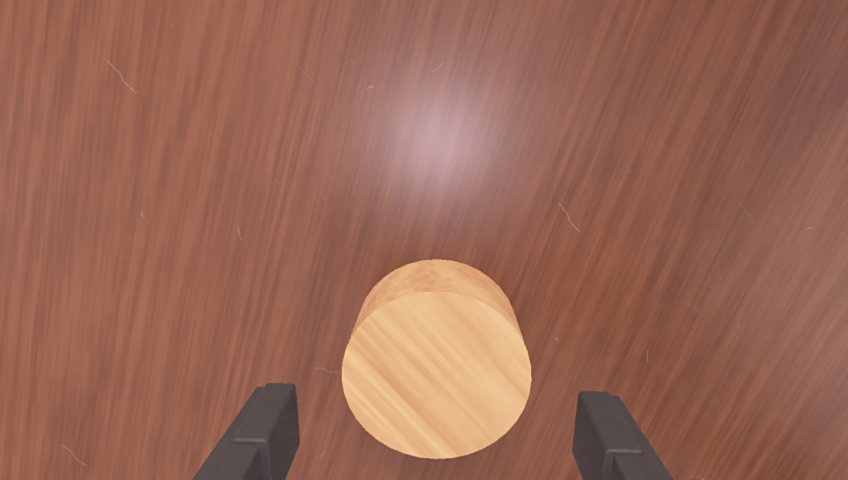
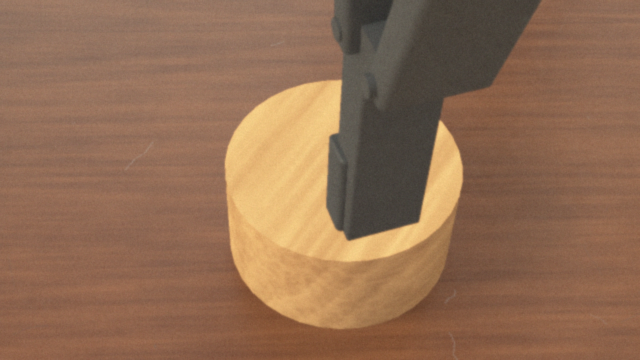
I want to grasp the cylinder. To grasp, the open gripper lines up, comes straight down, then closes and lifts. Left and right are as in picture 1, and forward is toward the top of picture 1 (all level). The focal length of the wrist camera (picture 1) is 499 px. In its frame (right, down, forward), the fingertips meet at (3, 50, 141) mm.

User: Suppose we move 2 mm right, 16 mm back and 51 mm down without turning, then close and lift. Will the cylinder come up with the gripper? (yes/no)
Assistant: yes

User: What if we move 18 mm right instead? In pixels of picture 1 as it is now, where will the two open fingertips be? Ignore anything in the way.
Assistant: (361, 415) and (639, 423)

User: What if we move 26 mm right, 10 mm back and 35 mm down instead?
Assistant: (398, 380) and (620, 386)

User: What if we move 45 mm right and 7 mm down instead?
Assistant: (454, 403) and (723, 410)

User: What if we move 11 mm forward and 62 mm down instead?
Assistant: (339, 295) and (536, 299)

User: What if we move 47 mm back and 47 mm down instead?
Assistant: (339, 443) and (534, 449)
